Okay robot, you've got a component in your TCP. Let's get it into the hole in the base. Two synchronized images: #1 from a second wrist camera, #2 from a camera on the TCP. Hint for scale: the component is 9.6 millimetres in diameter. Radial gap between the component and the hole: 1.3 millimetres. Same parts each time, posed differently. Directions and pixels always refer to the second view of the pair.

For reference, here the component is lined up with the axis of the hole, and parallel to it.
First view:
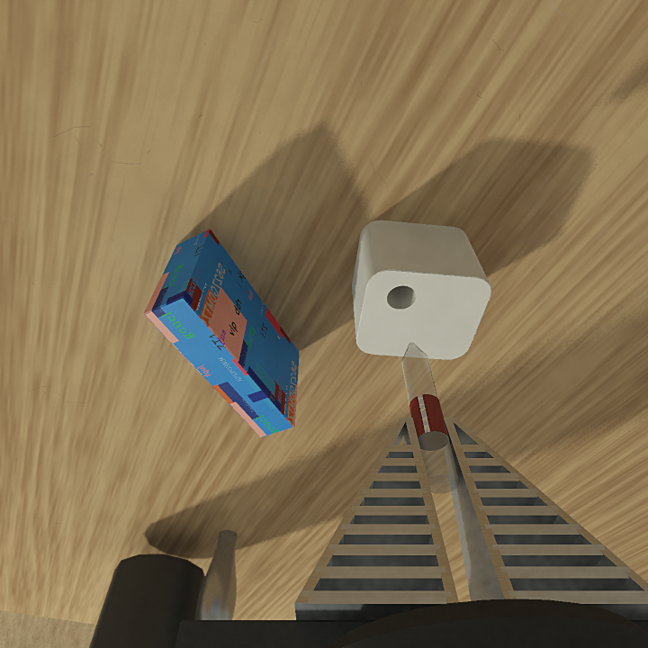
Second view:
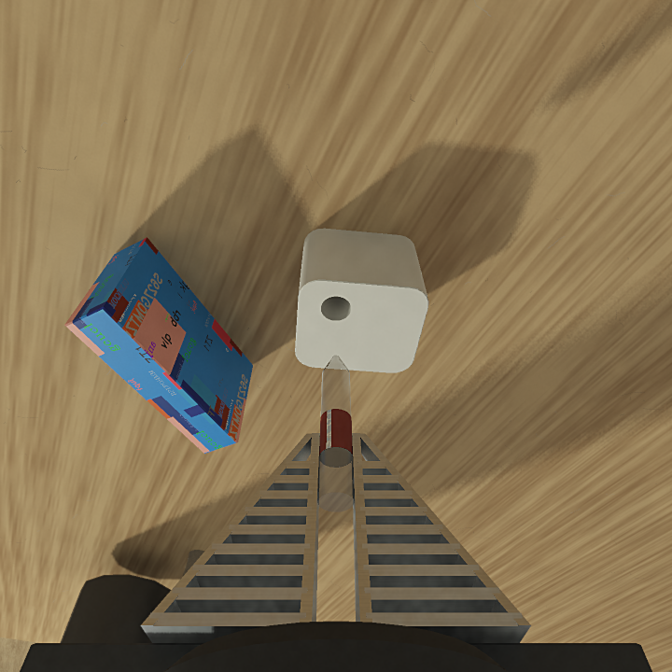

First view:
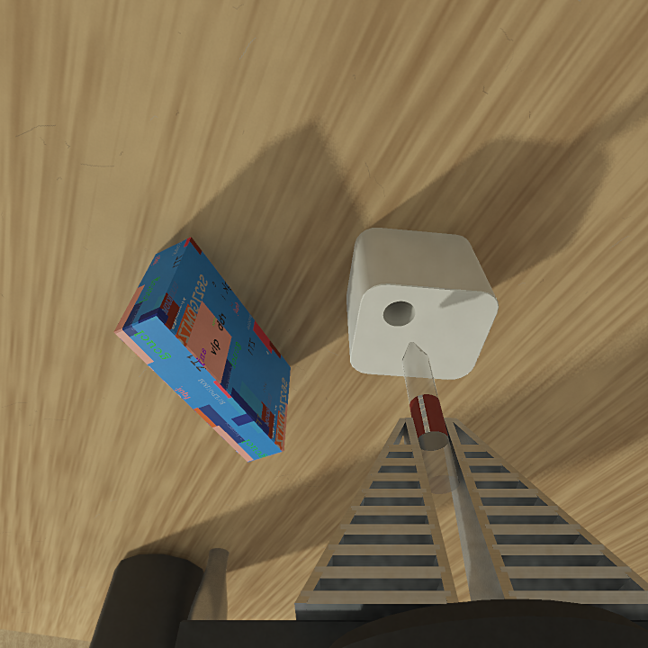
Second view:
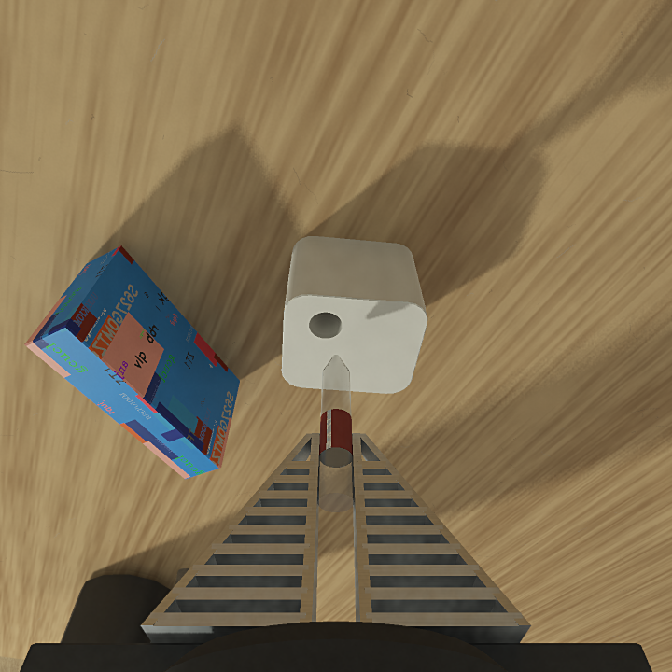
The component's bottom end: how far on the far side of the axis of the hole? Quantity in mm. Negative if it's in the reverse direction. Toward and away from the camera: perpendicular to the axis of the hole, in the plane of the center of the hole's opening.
5.5
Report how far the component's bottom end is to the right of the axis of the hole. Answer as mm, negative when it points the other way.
4.0
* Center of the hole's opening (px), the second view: (325, 325)

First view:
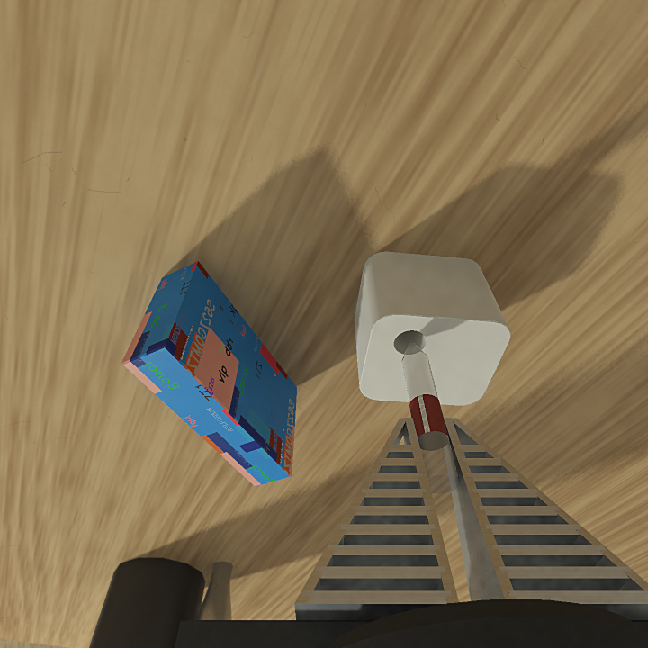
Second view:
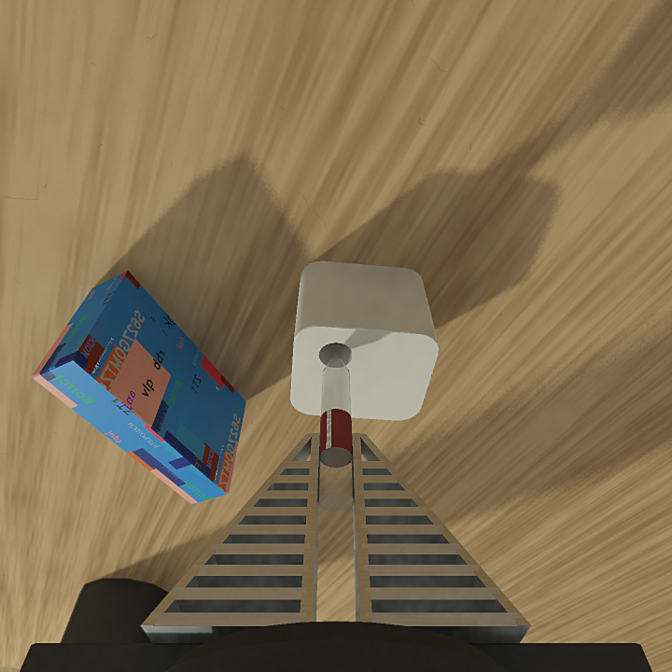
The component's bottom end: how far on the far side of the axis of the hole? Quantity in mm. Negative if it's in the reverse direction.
-1.1
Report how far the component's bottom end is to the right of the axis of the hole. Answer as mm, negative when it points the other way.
0.1
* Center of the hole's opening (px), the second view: (335, 355)

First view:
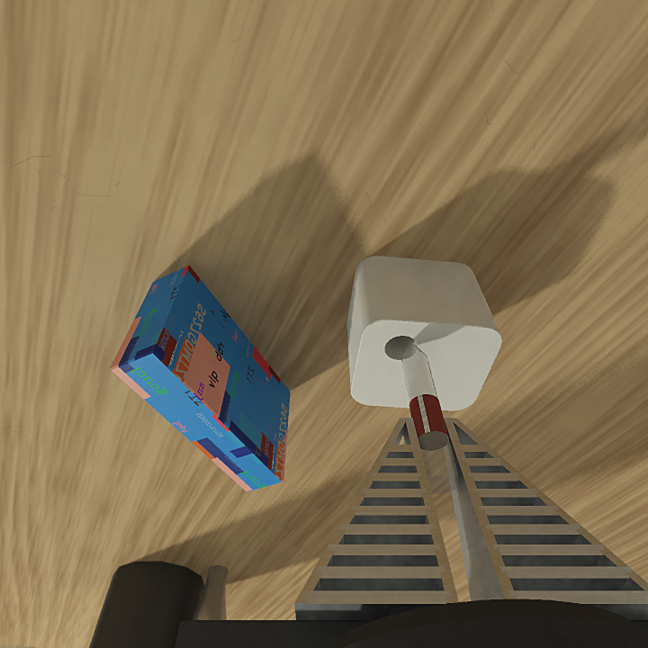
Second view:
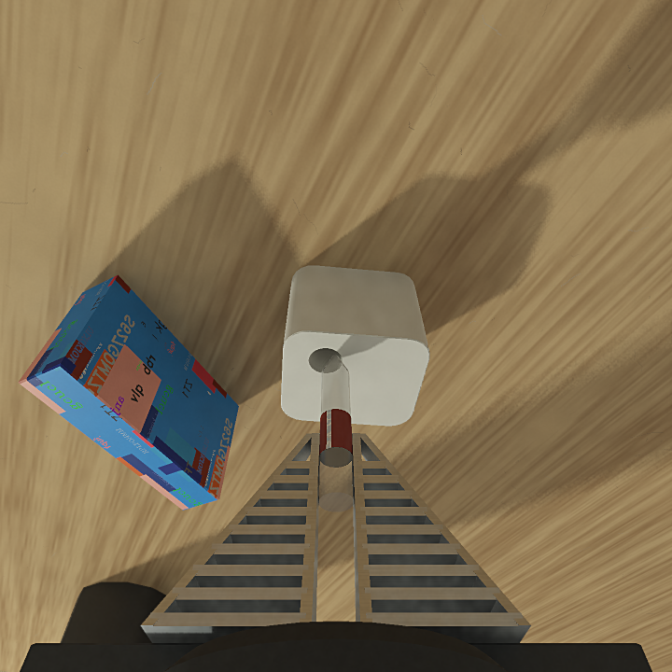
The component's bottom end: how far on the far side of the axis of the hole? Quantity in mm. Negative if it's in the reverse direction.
-1.9
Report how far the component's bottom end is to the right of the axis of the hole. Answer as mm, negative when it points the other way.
3.4
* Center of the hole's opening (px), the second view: (325, 360)

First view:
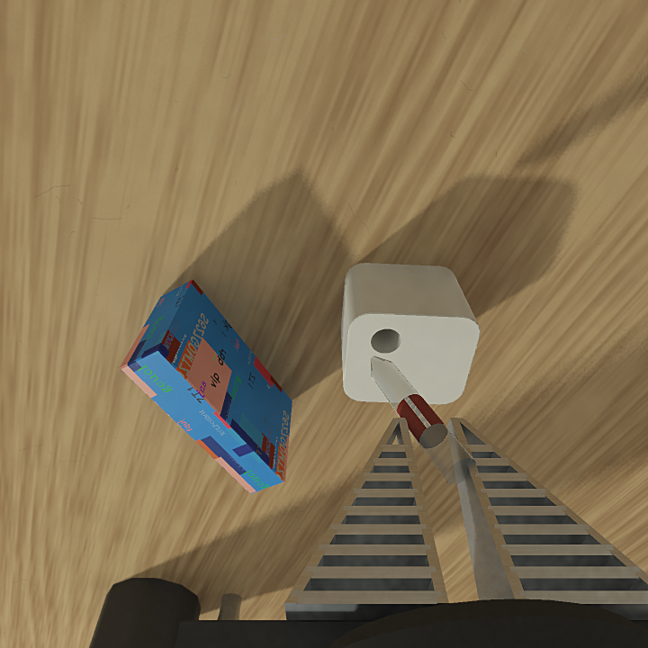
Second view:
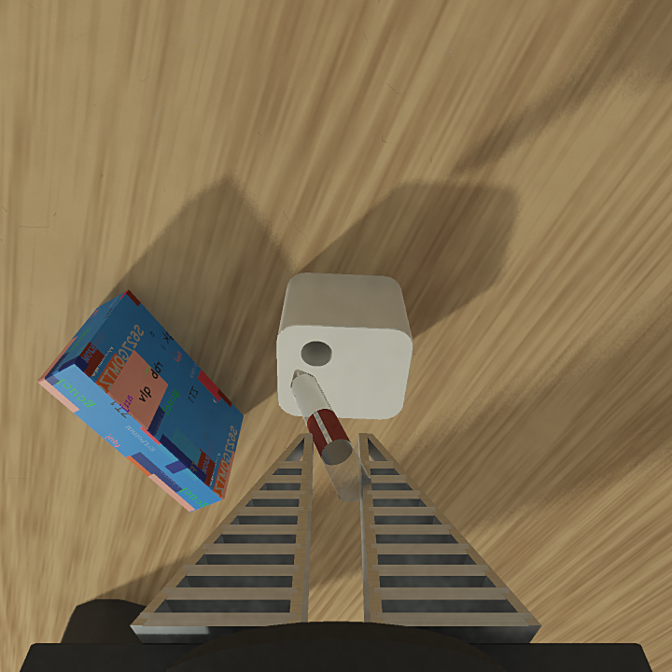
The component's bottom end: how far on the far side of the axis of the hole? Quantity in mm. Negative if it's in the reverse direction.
-1.6
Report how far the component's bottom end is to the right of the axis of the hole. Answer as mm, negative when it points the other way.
-6.6
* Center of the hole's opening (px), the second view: (316, 354)

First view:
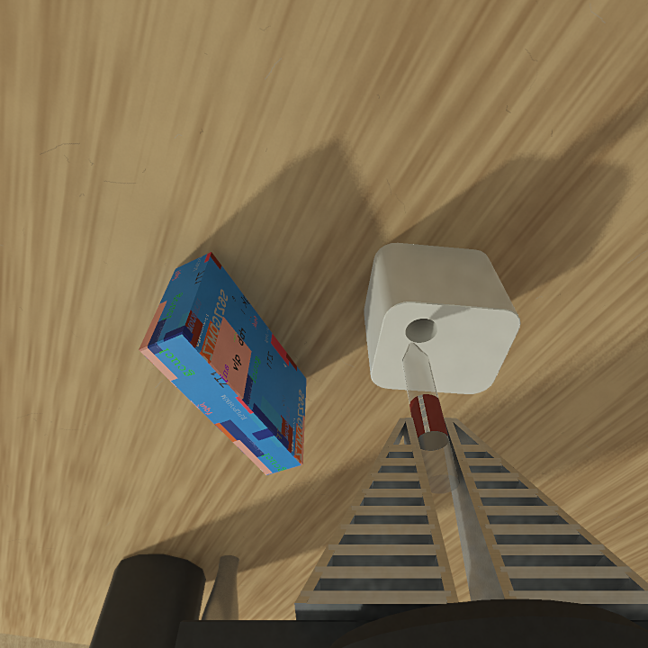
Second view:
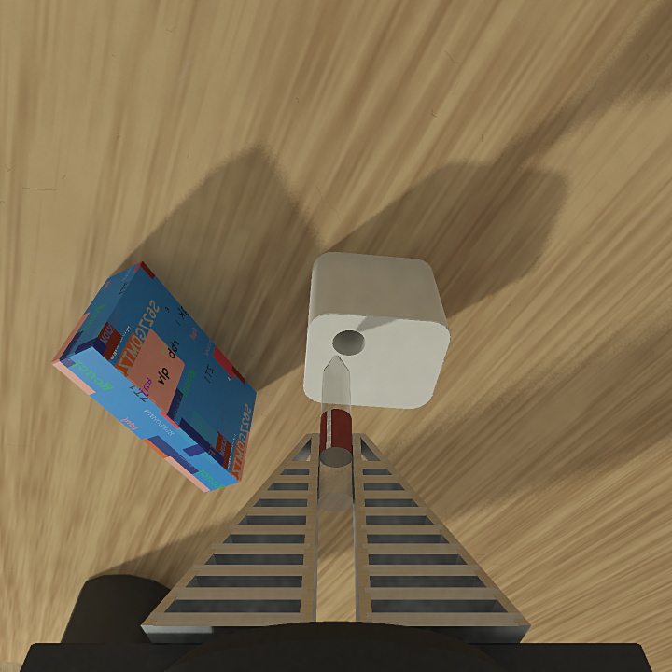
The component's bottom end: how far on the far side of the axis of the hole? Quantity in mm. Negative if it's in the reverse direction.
0.2
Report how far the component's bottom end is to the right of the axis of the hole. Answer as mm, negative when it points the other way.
-4.7
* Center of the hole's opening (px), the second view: (349, 343)
